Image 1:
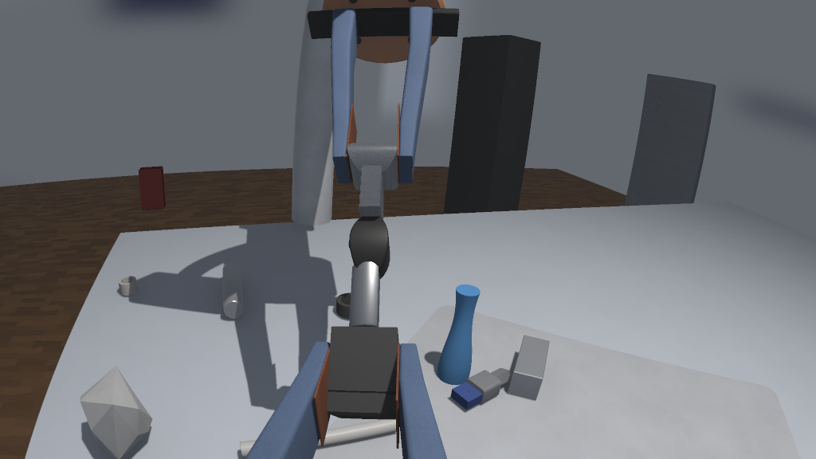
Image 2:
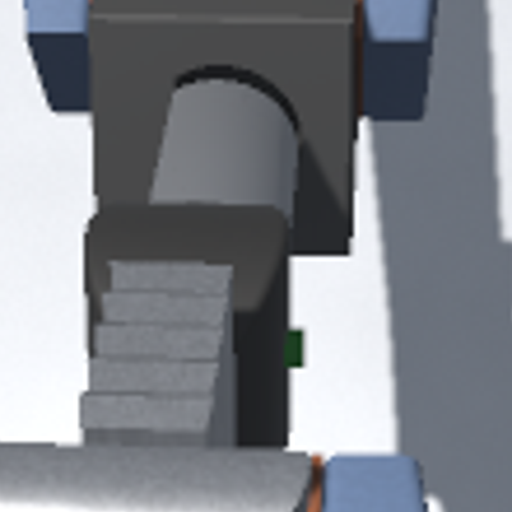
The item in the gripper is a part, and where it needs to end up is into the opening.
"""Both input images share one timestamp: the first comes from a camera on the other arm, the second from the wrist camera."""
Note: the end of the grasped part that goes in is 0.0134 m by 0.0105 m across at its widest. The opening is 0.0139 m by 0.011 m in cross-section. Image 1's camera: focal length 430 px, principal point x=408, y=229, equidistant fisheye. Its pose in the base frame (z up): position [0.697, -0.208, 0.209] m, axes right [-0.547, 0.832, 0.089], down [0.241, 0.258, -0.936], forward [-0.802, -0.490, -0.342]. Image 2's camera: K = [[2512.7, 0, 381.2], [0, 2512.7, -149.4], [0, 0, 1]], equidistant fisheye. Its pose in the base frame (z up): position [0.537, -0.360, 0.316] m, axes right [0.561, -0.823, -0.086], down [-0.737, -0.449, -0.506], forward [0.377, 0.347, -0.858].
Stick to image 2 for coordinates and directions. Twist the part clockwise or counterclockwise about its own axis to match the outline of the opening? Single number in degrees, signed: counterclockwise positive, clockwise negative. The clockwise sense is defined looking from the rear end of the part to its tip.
0
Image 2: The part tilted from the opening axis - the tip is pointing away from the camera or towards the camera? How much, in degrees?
0 degrees
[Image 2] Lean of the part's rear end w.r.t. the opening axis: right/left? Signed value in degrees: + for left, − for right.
0
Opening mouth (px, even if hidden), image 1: x=367, y=334
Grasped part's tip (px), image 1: x=367, y=329
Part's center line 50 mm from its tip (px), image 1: x=372, y=210
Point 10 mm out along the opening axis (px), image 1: x=368, y=308
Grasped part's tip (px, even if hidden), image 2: x=220, y=148
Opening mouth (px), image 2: x=221, y=139
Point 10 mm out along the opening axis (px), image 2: x=213, y=189
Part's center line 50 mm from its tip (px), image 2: x=168, y=454
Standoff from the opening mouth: 2 mm
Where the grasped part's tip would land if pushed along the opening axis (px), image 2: x=221, y=139
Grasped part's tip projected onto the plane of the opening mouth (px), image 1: x=367, y=334
